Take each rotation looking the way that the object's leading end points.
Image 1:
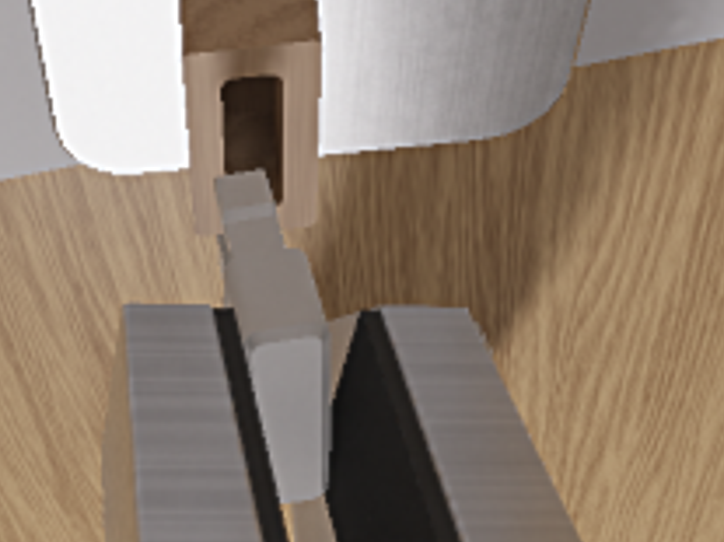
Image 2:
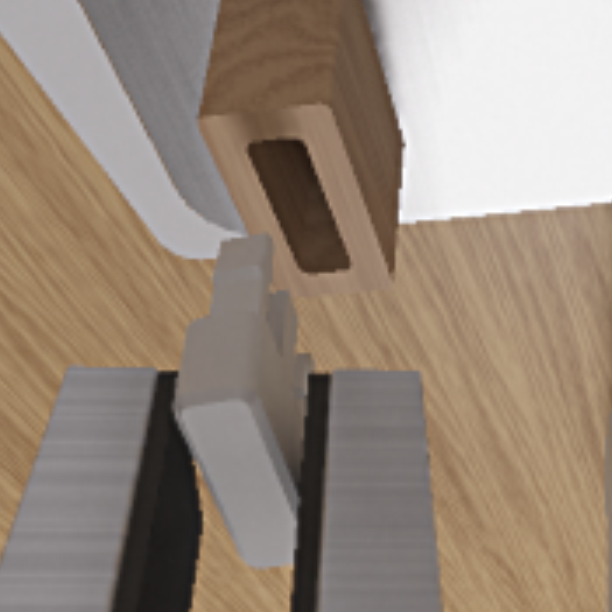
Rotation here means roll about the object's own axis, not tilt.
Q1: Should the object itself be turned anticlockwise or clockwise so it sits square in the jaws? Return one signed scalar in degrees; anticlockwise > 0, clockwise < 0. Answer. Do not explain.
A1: -12
